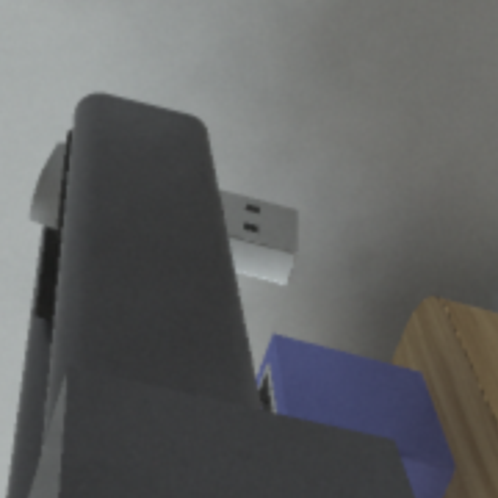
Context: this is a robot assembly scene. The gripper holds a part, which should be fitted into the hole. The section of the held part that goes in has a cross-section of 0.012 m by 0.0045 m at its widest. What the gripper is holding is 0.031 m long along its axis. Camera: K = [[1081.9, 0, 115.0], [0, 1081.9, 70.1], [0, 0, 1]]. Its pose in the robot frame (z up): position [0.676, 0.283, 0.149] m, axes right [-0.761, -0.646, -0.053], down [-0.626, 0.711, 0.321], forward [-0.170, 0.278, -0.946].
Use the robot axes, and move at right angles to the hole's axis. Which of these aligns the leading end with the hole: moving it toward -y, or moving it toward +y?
+y
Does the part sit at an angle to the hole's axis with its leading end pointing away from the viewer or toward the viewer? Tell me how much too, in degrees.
toward, 7°
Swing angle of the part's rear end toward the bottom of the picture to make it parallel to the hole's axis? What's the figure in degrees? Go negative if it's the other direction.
+1
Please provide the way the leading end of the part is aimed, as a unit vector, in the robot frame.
[-0.88, -0.47, 0.11]
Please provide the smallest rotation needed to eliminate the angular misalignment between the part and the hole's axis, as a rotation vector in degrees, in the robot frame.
[3, -6, -3]
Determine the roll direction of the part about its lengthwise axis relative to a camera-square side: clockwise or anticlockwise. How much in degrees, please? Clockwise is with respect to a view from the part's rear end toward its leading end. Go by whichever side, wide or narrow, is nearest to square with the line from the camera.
clockwise, 26°
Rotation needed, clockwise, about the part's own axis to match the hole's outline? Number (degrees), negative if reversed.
-1
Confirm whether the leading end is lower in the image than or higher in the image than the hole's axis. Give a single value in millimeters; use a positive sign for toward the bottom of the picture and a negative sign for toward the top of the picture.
-20.6
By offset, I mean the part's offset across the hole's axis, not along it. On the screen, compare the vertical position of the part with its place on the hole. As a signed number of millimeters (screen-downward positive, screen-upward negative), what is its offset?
-20.6 mm
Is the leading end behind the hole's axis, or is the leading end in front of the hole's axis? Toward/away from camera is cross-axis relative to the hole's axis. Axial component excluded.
in front
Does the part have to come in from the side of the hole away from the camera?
No
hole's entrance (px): (265, 413)
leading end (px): (293, 246)
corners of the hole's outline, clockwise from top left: (267, 370), (275, 429), (263, 460), (256, 399)
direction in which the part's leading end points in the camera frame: [0.97, 0.25, -0.08]
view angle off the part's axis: 84°
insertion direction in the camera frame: [0.96, 0.26, 0.03]
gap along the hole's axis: 4.0 mm
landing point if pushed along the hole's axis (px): (324, 254)
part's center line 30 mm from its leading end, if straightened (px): (53, 182)
